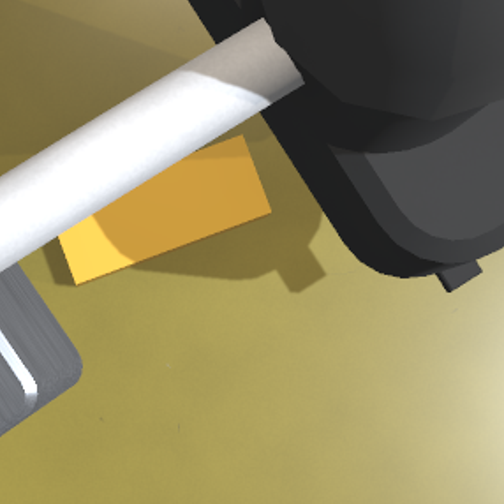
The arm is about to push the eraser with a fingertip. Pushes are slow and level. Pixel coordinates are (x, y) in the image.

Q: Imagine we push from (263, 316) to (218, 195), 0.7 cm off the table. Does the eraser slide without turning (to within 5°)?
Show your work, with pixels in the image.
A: In the image, it goes mostly up.
The center of mass is at (159, 211).
The push's line passes right of the center of mass.
Pushing up, right of the center of mass, turns it counterclockwise.
Answer: No.
